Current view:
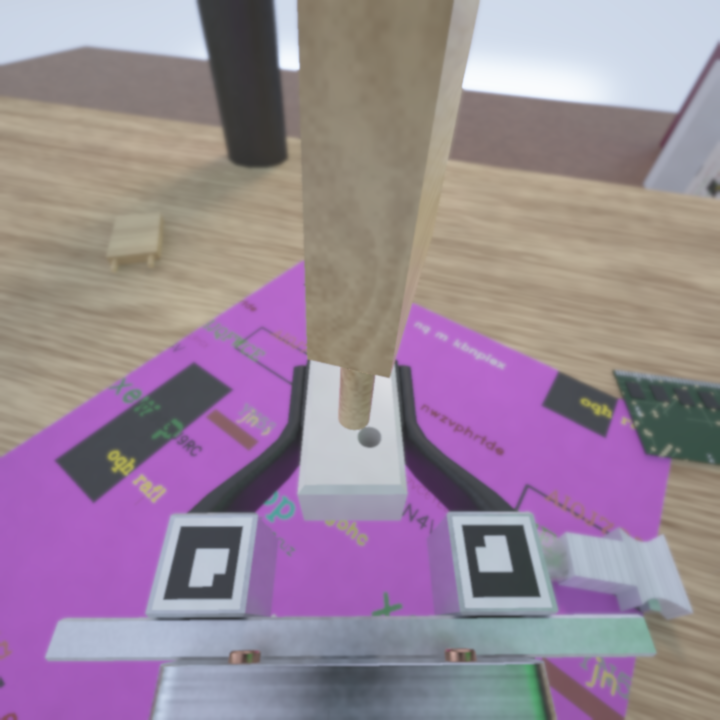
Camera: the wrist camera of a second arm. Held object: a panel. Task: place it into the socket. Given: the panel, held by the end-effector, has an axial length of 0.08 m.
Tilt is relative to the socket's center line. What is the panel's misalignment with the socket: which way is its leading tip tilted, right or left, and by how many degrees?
Left, 3 degrees
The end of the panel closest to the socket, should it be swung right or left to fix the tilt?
It should be swung right.
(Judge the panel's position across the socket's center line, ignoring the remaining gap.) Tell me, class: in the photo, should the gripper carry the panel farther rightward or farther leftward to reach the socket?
It should carry it farther leftward.
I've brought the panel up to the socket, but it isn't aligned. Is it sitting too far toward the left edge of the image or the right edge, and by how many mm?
The right edge, 1.2 mm
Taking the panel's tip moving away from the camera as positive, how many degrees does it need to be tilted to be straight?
7°
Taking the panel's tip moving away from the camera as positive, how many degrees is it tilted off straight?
-7°
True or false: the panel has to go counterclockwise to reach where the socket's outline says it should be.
True.
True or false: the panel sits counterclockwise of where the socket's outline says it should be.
False.
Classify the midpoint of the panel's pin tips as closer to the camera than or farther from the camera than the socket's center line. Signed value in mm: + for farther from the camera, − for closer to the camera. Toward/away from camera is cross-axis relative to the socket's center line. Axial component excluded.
-16.4
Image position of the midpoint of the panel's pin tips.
(375, 359)
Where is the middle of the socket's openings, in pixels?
(367, 390)
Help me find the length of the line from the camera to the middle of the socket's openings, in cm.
9.2 cm
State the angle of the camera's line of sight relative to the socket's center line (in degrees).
38°
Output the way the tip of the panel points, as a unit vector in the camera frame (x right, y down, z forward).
[-0.06, 0.75, 0.66]
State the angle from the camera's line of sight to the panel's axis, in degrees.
50°
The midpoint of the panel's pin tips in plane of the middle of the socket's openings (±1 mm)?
No
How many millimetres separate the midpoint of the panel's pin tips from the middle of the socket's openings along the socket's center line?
29.0 mm
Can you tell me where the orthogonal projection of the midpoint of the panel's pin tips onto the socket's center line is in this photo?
(372, 293)
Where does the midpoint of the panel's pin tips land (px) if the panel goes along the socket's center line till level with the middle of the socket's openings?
(369, 450)
